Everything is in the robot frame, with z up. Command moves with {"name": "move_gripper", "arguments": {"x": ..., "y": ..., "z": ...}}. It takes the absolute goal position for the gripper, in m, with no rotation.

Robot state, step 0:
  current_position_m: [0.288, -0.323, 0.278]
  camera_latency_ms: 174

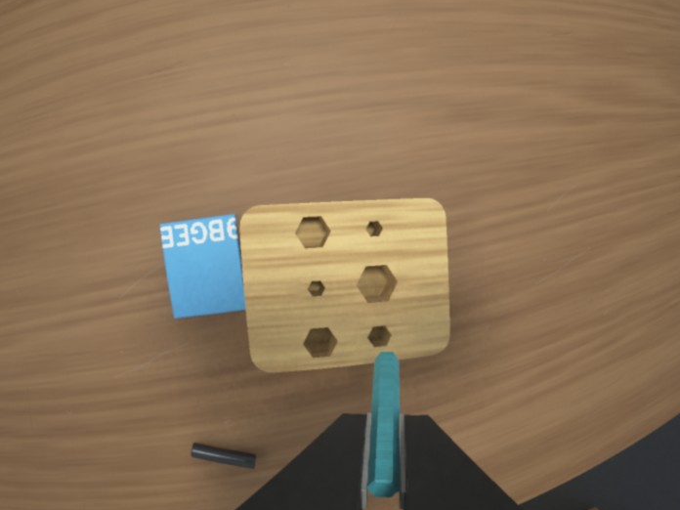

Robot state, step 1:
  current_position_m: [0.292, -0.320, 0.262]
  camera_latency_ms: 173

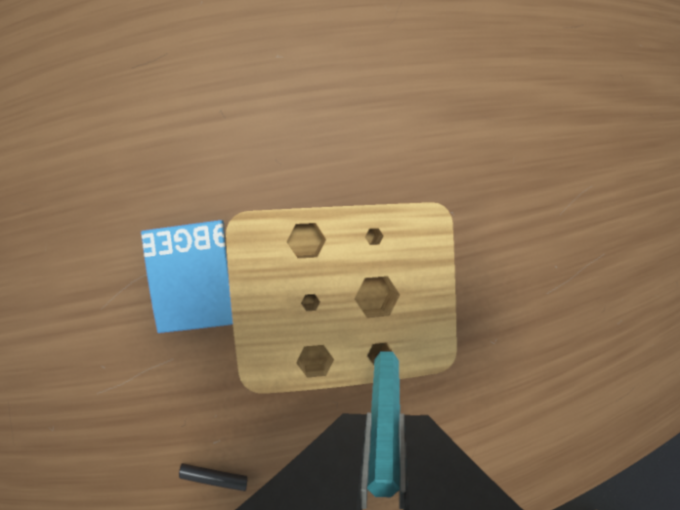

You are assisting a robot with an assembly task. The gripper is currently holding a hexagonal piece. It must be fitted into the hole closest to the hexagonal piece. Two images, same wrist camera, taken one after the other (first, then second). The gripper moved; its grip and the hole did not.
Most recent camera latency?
173 ms
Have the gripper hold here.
{"name": "move_gripper", "arguments": {"x": 0.292, "y": -0.320, "z": 0.262}}
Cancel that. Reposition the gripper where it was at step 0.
{"name": "move_gripper", "arguments": {"x": 0.288, "y": -0.323, "z": 0.278}}
